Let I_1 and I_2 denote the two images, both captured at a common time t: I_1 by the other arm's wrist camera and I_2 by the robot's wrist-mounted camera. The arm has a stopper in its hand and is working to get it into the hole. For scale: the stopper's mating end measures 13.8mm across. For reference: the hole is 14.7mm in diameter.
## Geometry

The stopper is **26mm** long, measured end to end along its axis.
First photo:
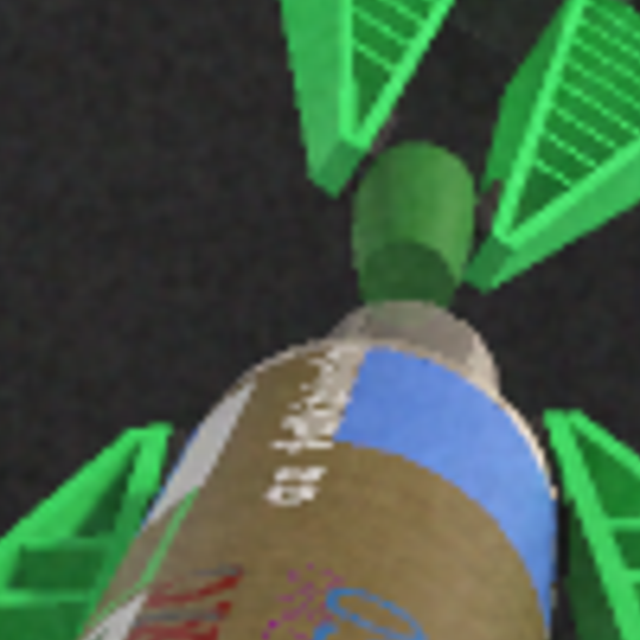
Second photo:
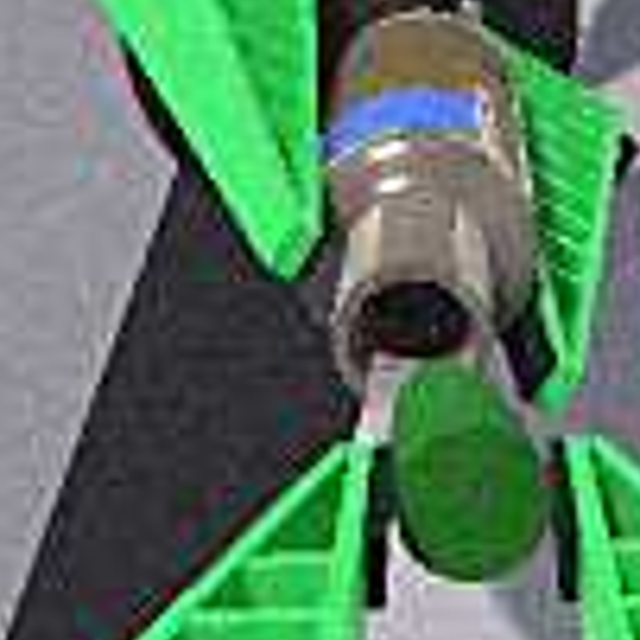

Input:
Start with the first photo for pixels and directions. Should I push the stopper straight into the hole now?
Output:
No. Tilt the stopper's tail end 5 deg to the right and 6 deg further from the camera, pivoting on its leading end. Move the stopper 3.1 mm to the right and 2.6 mm further from the camera. Then slide it straight in.
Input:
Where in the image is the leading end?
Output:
(406, 284)
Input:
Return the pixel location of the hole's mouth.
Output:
(404, 390)
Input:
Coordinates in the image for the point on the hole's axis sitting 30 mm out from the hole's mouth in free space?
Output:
(430, 301)
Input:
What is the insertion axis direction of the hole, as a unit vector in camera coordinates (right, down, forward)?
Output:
[-0.08, 0.18, -0.98]
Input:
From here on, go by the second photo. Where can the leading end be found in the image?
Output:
(444, 411)
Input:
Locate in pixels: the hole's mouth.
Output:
(412, 340)
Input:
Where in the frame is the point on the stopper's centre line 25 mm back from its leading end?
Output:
(473, 500)
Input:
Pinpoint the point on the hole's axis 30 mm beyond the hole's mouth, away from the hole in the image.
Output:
(407, 449)
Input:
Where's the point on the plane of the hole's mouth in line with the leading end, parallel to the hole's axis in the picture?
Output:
(444, 325)
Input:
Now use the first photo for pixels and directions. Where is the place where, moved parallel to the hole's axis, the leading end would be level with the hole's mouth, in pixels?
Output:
(381, 356)
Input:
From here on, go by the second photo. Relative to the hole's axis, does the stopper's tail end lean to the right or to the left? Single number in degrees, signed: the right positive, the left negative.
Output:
6
